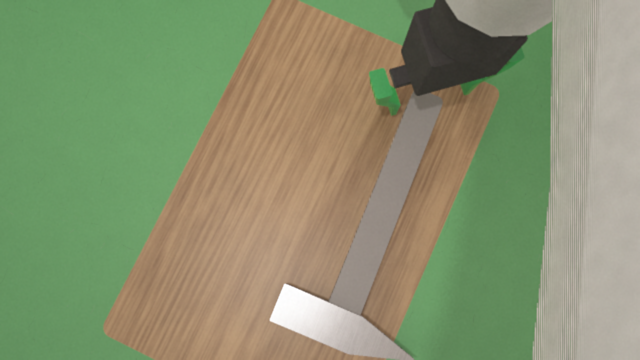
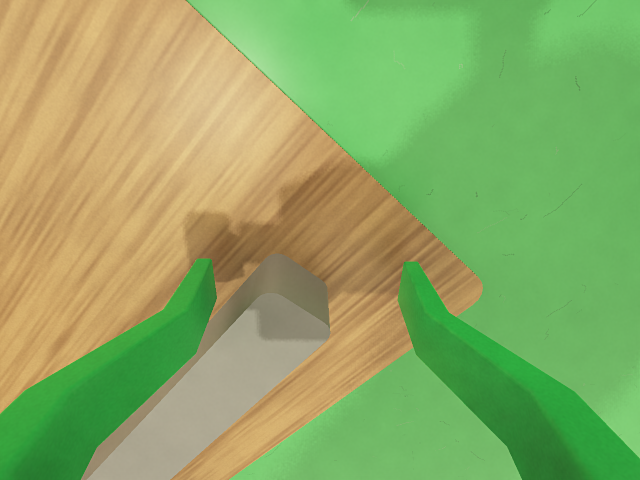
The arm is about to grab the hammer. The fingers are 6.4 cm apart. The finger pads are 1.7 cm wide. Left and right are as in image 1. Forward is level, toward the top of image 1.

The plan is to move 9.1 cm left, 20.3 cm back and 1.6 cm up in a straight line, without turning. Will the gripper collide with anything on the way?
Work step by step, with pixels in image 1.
Path of the gripper's tip: (427, 96) to (328, 329)
Height above the table: 1.0 cm to 2.6 cm
After 17.4 cm, a finger hits the hammer at (311, 296).
Answer: Yes.
